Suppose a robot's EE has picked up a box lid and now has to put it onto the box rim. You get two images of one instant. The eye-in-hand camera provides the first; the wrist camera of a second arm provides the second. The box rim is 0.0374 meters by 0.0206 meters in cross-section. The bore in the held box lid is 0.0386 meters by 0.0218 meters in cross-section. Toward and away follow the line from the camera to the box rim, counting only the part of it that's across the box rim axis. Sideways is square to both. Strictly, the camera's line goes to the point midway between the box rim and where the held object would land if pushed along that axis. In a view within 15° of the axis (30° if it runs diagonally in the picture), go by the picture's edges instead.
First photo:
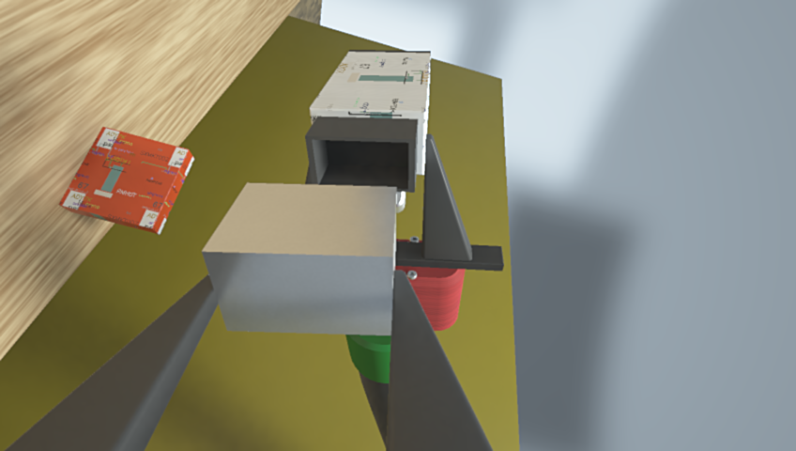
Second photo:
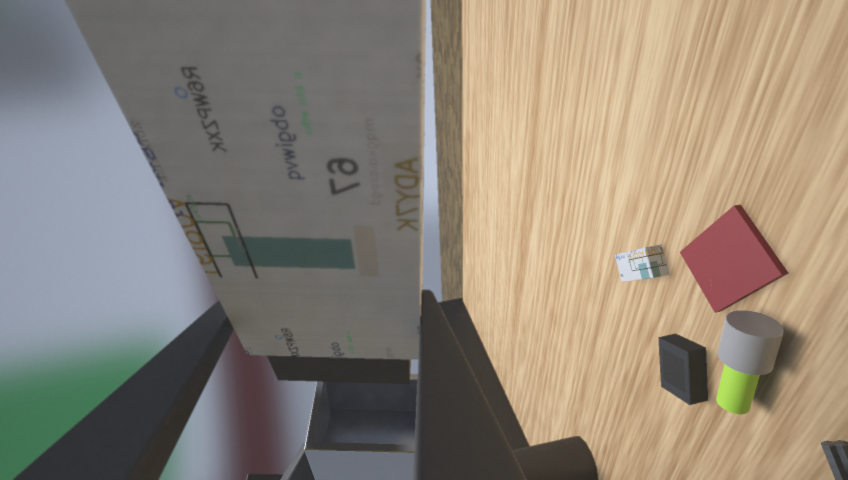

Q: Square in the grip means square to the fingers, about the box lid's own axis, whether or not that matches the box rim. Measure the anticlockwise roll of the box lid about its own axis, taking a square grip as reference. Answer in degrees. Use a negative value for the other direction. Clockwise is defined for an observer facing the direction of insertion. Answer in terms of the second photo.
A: 0
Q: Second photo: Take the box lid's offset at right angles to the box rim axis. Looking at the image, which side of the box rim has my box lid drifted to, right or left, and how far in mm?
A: Right, 5.5 mm
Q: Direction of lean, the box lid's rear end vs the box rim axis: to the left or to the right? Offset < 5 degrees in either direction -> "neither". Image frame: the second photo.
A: neither
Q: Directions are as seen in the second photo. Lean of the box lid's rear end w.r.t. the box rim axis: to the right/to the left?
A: left
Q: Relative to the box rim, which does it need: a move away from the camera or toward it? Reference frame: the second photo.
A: away
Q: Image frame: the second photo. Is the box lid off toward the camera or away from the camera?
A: toward the camera
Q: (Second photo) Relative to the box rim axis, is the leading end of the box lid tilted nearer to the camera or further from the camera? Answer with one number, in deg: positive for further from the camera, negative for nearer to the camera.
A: -3
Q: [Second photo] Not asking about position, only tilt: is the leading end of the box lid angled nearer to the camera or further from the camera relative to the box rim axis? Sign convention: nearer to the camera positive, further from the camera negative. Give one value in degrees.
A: 3
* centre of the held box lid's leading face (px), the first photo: [325, 222]
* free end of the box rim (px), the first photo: [361, 165]
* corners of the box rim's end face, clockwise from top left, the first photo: [304, 136], [415, 139], [414, 192], [312, 188]
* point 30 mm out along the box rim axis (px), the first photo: [345, 214]
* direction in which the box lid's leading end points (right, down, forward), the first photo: [0.02, -0.57, 0.82]
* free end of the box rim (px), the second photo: [349, 350]
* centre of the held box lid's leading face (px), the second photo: [377, 409]
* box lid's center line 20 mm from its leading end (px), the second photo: [377, 431]
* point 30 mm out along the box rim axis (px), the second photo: [358, 396]
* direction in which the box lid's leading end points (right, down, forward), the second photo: [0.07, -0.69, -0.72]
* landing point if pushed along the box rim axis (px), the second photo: [371, 369]
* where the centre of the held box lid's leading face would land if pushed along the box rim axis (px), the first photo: [341, 179]
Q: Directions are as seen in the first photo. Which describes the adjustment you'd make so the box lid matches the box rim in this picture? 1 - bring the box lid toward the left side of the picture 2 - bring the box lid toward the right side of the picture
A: 2
